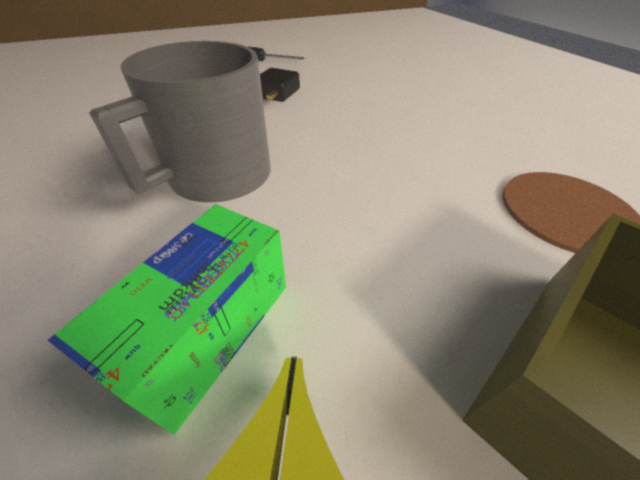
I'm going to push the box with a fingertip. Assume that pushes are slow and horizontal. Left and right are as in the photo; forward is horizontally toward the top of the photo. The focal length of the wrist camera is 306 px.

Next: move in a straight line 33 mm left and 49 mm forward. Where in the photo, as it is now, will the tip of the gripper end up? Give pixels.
(239, 276)

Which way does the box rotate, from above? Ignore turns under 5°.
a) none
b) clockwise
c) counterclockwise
c
